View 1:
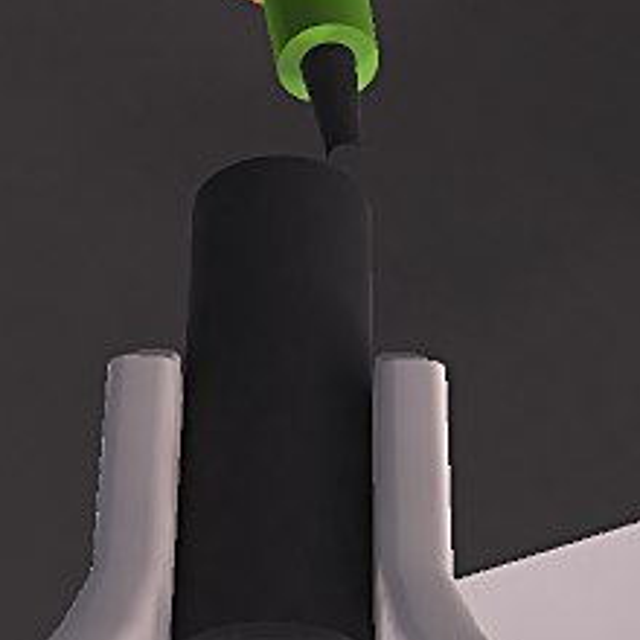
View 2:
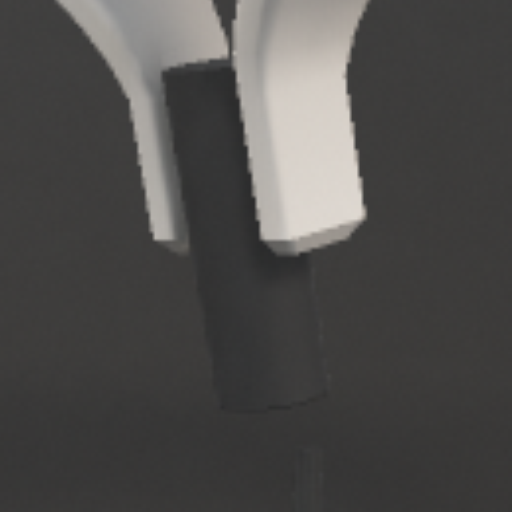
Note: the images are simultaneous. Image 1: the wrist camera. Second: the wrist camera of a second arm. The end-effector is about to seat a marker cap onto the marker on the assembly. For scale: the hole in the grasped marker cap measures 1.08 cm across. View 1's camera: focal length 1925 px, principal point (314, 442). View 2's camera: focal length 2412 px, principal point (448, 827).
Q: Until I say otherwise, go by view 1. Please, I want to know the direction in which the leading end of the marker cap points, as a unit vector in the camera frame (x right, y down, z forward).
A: [0.01, -0.85, 0.53]
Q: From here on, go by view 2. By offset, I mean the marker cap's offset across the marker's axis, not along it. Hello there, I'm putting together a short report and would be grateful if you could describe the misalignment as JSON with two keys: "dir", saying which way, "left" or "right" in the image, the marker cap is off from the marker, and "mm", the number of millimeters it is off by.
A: {"dir": "left", "mm": 4.2}
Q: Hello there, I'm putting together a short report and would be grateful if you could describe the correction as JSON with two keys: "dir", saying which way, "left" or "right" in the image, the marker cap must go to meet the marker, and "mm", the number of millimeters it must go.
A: {"dir": "right", "mm": 4.2}
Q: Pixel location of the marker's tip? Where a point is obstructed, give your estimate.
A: (308, 449)
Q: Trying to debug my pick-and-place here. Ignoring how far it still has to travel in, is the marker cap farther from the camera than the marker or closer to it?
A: Farther
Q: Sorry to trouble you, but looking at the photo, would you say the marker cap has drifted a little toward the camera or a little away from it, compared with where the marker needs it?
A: away
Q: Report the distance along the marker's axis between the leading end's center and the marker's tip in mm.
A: 5.3 mm
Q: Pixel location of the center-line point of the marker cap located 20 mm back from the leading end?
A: (246, 230)
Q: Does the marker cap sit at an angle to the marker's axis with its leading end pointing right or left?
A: right
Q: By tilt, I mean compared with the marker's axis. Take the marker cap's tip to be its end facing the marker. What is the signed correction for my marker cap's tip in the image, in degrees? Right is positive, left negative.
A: -9°
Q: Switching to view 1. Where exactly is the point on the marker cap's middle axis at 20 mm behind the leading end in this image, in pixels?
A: (277, 429)
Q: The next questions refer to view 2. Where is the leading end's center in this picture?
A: (273, 397)
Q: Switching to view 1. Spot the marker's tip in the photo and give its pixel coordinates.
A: (345, 156)
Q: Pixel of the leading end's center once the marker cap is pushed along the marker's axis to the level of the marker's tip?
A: (274, 163)
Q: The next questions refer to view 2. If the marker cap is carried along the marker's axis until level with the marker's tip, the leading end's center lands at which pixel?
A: (273, 440)
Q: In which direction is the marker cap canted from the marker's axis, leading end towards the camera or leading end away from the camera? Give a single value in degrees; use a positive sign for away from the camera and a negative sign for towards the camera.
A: -1
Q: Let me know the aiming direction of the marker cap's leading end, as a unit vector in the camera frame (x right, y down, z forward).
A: [0.13, 0.92, 0.38]
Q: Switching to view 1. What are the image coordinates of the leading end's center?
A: (281, 211)
